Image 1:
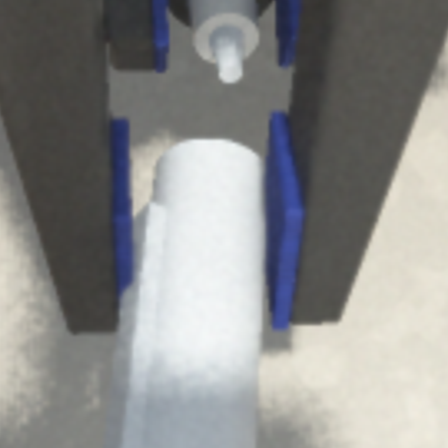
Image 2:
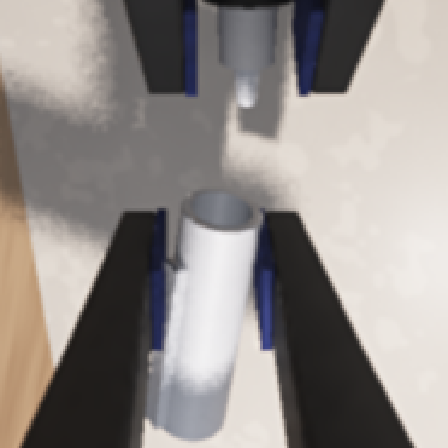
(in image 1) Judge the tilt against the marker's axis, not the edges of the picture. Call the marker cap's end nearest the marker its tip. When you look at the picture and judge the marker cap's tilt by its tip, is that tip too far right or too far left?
The tip is too far right.

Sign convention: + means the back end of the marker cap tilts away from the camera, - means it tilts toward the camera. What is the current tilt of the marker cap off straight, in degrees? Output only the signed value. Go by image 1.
+4

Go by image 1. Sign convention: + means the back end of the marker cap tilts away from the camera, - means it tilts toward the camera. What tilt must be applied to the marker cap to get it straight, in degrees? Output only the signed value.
-4

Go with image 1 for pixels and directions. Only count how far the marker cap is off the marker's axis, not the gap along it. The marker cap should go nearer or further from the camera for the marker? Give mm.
Further, 1.5 mm.

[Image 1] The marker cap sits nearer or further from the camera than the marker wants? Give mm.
Nearer, 1.5 mm.

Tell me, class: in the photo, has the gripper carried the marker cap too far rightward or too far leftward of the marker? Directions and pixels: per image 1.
It has carried it too far leftward.

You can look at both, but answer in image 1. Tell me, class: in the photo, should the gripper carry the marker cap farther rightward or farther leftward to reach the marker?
It should carry it farther rightward.

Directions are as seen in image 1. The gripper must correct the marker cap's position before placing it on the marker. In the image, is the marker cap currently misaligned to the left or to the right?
To the left
